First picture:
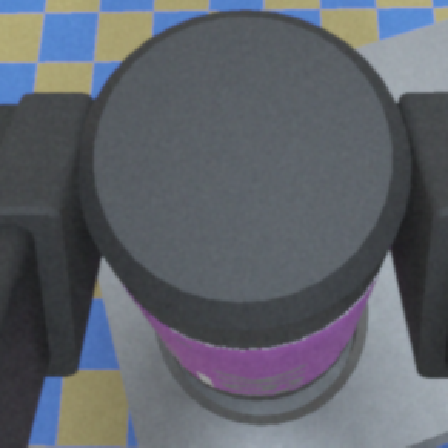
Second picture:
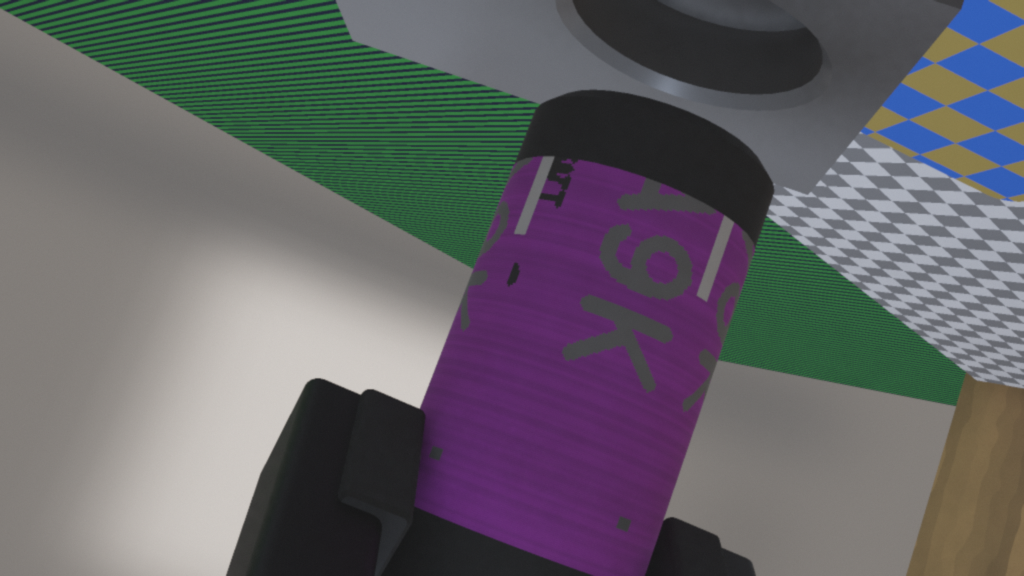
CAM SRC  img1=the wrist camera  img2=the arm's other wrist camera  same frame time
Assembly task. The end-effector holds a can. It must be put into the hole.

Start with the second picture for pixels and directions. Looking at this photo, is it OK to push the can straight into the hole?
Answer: Yes. It's lined up and straight, so guide it straight in.

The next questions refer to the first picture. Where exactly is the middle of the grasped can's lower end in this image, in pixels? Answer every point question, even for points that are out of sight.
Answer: (256, 291)

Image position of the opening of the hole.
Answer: (260, 306)

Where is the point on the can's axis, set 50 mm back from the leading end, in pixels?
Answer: (247, 199)

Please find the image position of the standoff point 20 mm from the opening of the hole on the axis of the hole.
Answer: (257, 281)

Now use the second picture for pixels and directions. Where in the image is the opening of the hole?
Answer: (689, 42)

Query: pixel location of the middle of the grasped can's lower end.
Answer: (656, 143)

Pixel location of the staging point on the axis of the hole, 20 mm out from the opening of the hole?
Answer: (639, 179)

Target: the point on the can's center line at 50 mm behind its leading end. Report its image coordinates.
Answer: (522, 512)

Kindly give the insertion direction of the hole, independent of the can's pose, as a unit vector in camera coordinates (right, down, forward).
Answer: [0.35, -0.92, 0.17]

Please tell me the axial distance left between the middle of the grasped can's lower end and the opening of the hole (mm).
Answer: 14.8 mm

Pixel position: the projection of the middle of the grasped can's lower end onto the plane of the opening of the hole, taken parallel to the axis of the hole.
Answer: (693, 42)

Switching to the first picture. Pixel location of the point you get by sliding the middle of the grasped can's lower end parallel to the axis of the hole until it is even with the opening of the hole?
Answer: (258, 309)

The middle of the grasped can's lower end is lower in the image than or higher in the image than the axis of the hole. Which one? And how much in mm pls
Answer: Lower, 0.5 mm

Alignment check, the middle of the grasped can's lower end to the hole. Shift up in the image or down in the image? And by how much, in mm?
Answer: Up, 0.5 mm
